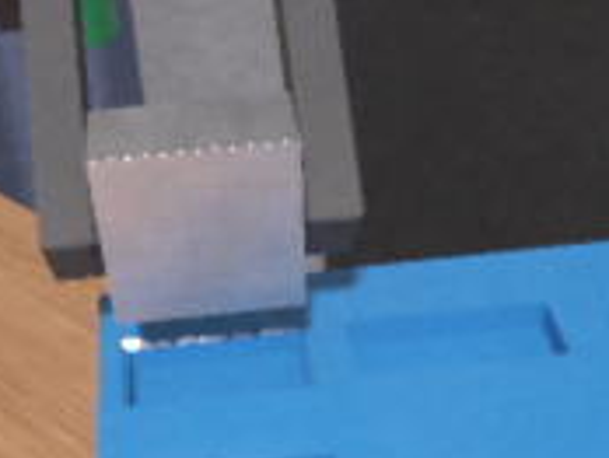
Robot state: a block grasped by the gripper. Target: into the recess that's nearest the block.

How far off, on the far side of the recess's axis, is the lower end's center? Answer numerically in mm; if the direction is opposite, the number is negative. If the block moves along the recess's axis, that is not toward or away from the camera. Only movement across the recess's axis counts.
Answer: 0.0

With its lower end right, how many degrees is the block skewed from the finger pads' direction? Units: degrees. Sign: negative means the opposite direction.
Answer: 0

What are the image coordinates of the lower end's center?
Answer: (208, 286)

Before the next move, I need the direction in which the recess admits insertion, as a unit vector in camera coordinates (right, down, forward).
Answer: [0.06, 0.71, 0.70]

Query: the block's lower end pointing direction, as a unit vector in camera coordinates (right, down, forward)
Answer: [0.06, 0.71, 0.70]

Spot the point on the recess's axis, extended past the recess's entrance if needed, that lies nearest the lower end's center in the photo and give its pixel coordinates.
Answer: (208, 286)

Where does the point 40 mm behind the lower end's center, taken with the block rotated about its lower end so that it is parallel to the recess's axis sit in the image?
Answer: (194, 157)

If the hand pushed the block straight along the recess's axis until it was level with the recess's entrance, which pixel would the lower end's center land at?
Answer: (216, 362)
